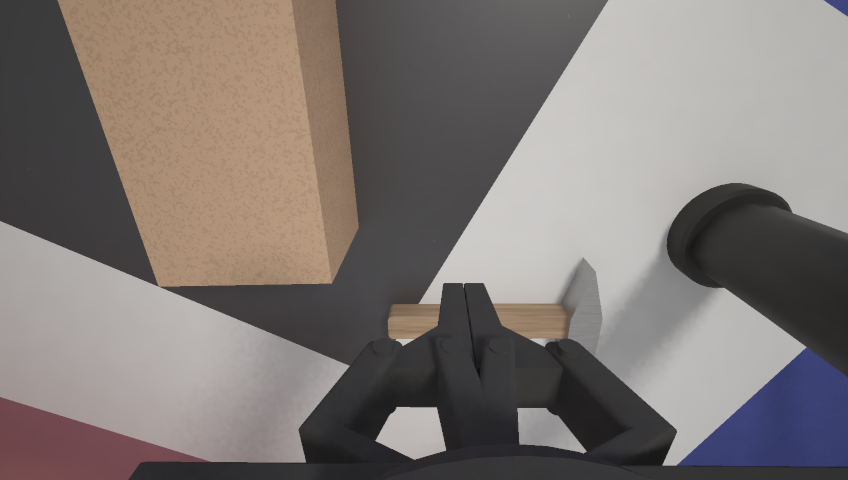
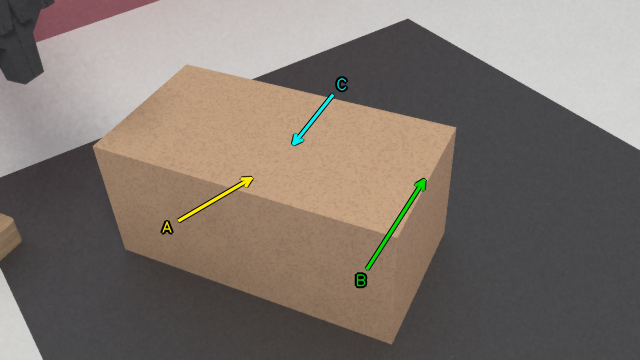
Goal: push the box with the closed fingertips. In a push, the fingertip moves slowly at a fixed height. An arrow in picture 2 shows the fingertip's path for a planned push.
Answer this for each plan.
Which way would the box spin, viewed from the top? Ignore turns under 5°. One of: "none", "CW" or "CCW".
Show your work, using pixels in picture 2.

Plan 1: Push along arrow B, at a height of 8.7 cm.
Center of mass: (280, 192)
Path: (367, 268) to (423, 180)
Looking along the push, its line passes 10.1 cm right of the center of mass.
Pushing on the right turns it counterclockwise.
Answer: CCW
